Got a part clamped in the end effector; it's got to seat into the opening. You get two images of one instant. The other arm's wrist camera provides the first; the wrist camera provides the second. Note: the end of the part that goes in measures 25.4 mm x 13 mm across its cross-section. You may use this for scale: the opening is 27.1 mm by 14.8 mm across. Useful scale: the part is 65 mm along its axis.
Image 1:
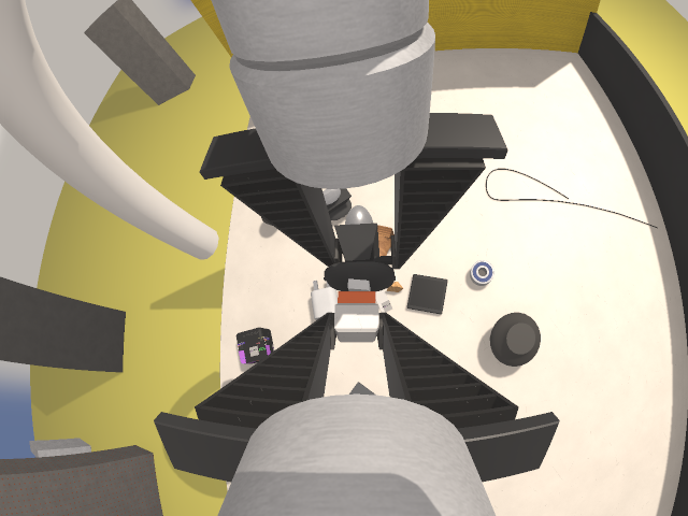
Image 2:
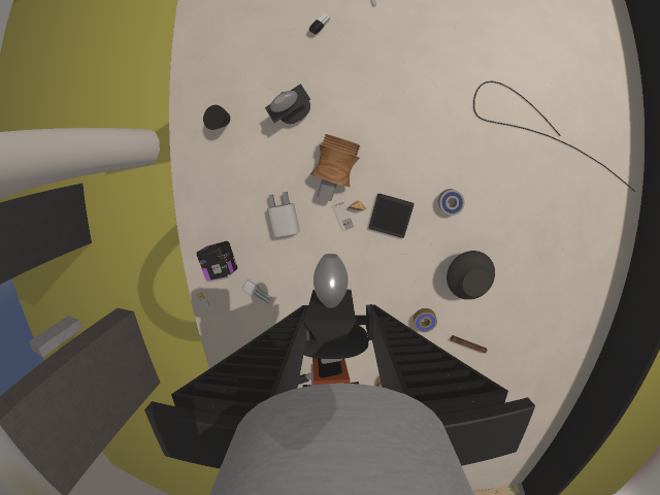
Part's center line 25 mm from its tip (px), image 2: (331, 319)
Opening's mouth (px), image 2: (329, 366)
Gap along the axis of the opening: 5.6 mm
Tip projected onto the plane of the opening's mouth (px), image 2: (332, 361)
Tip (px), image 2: (332, 354)
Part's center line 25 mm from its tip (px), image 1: (359, 260)
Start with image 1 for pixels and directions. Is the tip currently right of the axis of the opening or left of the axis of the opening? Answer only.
Right
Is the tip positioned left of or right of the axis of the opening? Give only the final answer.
Right
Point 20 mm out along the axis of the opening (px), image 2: (329, 338)
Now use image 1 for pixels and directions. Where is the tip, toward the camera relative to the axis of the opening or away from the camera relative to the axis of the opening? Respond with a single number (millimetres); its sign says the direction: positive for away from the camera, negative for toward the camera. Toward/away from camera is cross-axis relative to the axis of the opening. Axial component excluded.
5.7
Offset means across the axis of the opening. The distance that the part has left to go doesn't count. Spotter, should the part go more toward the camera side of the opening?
Yes
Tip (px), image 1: (359, 294)
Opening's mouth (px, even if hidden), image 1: (356, 300)
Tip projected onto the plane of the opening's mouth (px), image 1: (360, 302)
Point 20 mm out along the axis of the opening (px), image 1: (356, 270)
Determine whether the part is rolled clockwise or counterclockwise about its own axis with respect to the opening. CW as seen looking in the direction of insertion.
Clockwise
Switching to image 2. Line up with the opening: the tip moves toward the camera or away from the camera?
Toward
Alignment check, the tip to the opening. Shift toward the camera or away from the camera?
Toward
